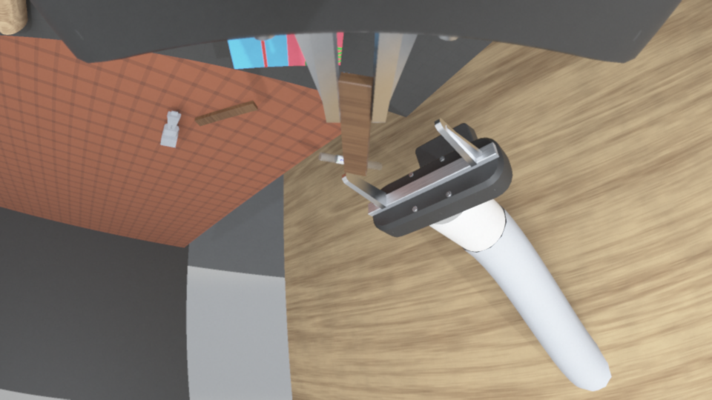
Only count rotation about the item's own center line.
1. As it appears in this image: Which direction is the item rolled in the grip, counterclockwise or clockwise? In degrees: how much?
12 degrees clockwise
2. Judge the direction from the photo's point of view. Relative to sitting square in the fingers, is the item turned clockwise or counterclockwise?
clockwise
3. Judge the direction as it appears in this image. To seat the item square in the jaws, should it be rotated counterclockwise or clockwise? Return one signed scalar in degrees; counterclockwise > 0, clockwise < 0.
12
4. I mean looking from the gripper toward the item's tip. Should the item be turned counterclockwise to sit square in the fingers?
yes
